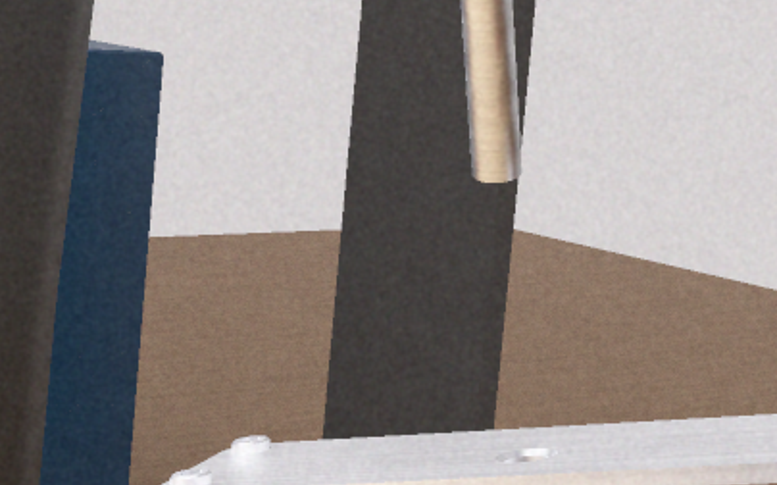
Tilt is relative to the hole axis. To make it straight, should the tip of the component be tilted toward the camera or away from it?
The tip should be tilted 21.0° toward the camera.
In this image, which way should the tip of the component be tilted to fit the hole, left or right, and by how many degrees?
Right, 2.1 degrees
